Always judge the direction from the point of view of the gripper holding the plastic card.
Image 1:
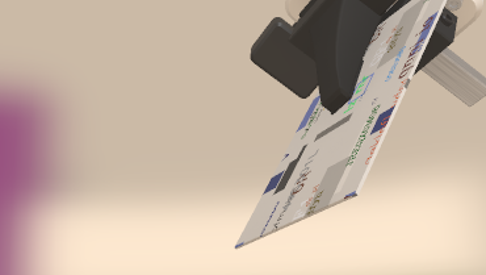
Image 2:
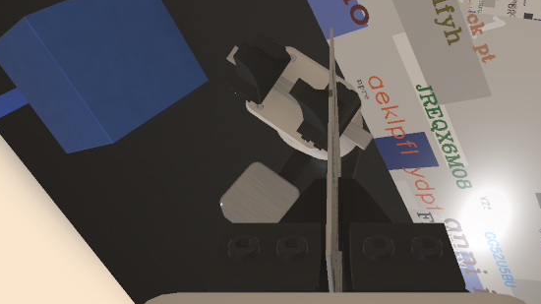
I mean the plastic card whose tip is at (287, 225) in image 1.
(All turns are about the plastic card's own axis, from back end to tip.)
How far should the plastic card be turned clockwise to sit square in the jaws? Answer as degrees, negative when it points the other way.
+2.9
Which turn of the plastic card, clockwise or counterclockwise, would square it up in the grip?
clockwise
